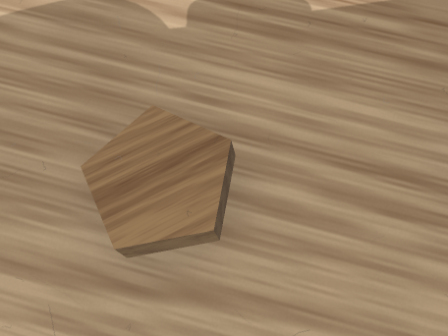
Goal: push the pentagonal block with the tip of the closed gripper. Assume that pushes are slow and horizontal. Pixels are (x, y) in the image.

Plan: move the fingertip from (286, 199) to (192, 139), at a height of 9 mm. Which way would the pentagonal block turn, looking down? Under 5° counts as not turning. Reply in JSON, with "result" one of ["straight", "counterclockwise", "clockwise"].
{"result": "counterclockwise"}

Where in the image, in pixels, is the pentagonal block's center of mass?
(163, 182)

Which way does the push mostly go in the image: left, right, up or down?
left
